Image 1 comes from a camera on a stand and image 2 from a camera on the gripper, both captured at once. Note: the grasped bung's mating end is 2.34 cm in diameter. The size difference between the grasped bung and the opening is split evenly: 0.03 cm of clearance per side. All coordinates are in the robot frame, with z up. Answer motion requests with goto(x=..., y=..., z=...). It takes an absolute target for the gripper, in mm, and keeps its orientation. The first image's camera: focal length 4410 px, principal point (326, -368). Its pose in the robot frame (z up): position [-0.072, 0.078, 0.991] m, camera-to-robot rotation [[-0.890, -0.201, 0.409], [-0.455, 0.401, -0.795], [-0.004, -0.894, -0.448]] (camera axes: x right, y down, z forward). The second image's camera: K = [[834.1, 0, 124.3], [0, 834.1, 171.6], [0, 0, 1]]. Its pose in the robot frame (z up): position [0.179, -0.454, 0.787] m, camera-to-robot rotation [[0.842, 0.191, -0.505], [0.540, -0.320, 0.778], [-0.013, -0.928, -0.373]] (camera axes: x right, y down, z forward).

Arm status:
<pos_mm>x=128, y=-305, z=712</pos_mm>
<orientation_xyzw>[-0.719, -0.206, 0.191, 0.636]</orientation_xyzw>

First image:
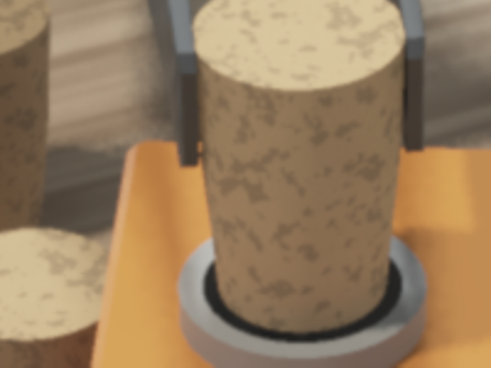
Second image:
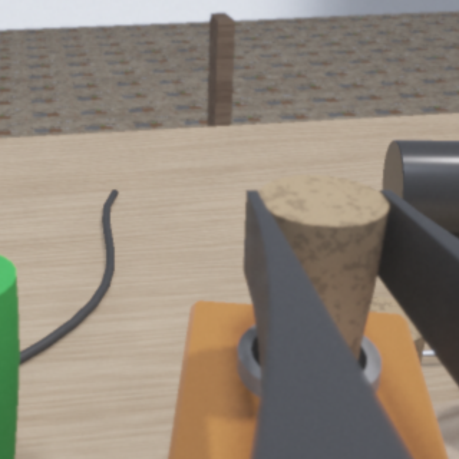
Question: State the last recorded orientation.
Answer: [-0.719, -0.206, 0.191, 0.636]
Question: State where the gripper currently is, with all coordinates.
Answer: x=128, y=-305, z=712
